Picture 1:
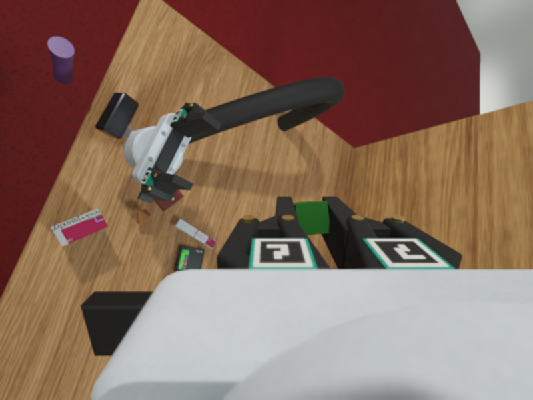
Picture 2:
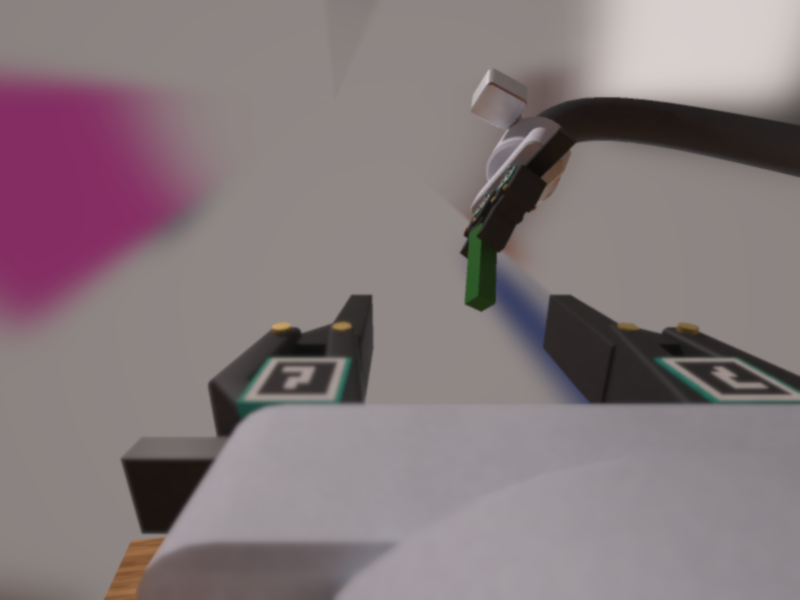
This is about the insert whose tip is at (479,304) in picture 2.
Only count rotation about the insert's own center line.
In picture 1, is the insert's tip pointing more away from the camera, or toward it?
away
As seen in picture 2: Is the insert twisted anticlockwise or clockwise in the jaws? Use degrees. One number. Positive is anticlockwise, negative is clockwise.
-7
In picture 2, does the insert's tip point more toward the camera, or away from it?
toward
